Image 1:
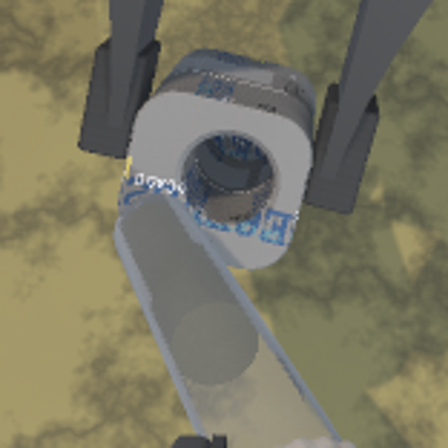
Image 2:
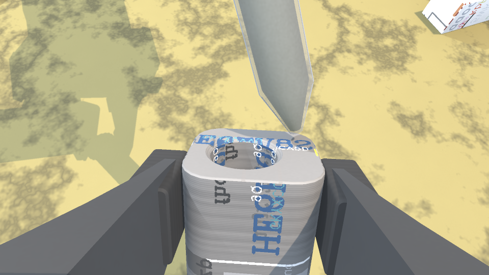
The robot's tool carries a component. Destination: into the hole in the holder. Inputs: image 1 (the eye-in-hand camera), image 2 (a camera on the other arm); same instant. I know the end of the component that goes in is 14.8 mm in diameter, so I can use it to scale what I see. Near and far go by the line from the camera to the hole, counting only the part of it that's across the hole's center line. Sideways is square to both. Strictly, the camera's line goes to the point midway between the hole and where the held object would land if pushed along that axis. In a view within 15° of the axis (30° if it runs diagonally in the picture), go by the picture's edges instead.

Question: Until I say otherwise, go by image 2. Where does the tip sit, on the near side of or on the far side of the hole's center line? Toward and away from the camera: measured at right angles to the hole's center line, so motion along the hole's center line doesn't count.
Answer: Far side
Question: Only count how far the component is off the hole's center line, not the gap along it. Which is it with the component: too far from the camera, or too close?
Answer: Too far from the camera, 9.6 mm.
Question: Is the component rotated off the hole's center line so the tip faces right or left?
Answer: Right
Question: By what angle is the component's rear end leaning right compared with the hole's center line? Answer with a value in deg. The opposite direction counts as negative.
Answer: -17
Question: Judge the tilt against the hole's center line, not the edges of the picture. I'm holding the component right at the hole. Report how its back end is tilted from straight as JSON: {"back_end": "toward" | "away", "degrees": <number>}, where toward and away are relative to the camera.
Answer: {"back_end": "toward", "degrees": 5}
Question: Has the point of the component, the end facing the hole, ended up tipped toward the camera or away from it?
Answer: Away from it
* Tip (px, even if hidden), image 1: [143, 211]
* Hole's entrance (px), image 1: [227, 181]
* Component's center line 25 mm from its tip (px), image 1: [166, 254]
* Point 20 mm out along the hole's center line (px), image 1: [216, 211]
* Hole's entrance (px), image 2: [244, 151]
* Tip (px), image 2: [295, 131]
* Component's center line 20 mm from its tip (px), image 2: [280, 62]
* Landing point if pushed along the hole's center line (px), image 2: [294, 141]
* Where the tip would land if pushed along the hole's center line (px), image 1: [145, 207]
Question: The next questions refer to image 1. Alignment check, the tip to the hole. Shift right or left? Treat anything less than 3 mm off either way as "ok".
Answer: Right
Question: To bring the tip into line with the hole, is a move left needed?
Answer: No
